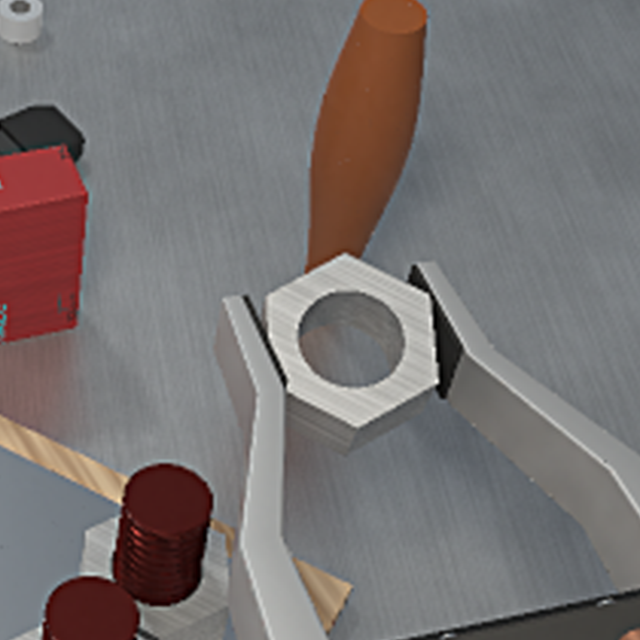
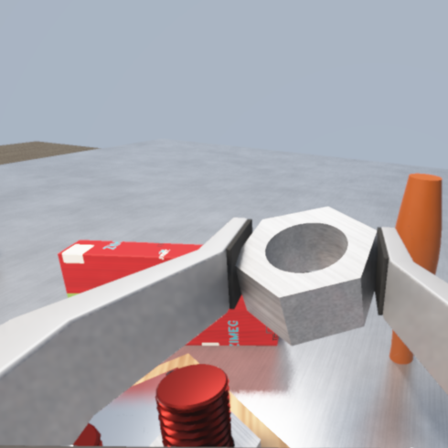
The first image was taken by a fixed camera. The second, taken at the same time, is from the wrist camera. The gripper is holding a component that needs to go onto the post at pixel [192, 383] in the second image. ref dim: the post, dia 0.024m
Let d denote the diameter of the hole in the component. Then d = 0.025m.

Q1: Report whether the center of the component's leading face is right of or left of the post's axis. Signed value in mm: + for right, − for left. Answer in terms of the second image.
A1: 41.0
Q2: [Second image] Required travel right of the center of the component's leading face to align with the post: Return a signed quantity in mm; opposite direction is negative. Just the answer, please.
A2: -41.0
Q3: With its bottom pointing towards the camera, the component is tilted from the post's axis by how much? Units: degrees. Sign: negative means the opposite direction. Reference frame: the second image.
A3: -15
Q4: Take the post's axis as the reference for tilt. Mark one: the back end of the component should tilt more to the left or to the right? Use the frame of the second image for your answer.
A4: right
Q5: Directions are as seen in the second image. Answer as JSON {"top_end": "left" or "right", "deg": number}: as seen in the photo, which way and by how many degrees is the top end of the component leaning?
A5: {"top_end": "left", "deg": 11}
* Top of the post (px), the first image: (168,497)
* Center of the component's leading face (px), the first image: (338,371)
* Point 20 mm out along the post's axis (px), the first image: (176,450)
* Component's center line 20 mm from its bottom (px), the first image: (350,339)
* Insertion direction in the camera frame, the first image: [-0.01, 0.66, 0.75]
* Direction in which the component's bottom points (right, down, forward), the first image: [0.05, 0.39, 0.92]
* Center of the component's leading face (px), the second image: (315,294)
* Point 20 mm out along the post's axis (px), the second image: (187,334)
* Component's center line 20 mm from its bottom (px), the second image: (307,246)
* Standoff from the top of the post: 35.3 mm
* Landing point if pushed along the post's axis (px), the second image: (312,379)
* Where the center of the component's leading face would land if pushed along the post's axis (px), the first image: (314,457)
